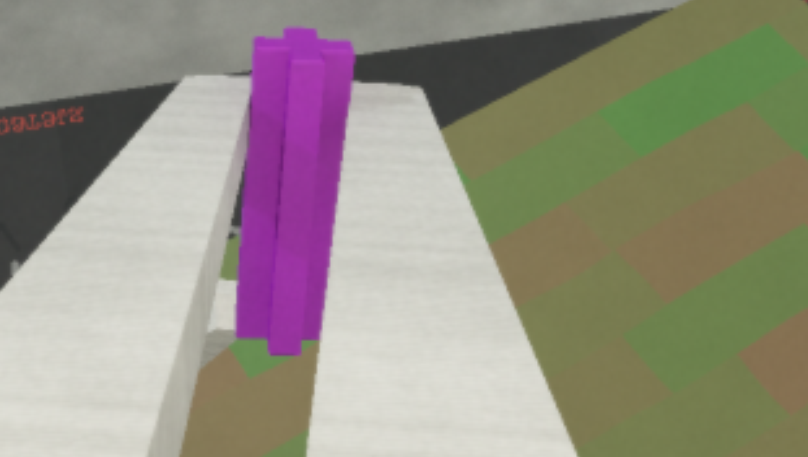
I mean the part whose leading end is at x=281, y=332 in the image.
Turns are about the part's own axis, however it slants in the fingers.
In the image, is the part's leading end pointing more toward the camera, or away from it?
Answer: Away
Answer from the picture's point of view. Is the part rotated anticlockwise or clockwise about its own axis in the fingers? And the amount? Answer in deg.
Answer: Anticlockwise, 9°
